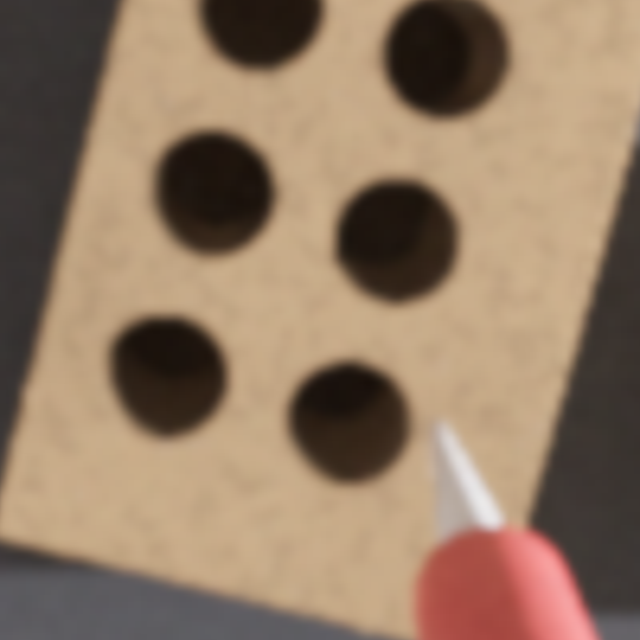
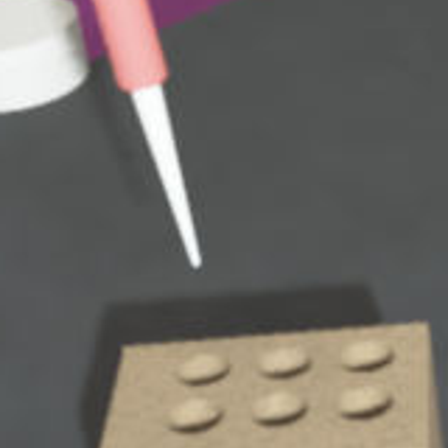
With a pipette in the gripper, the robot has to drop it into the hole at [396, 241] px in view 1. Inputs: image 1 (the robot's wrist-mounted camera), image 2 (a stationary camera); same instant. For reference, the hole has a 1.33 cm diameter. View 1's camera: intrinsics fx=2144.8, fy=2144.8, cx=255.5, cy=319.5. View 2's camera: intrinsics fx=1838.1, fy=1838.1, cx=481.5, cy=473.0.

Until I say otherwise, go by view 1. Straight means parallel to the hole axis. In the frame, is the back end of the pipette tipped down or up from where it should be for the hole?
down
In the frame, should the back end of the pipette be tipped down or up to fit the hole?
up
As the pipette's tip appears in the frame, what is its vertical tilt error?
Tip tilted up
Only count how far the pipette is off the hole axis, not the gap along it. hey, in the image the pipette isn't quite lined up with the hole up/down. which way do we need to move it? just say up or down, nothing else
up
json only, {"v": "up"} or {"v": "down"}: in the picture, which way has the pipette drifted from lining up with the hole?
{"v": "down"}
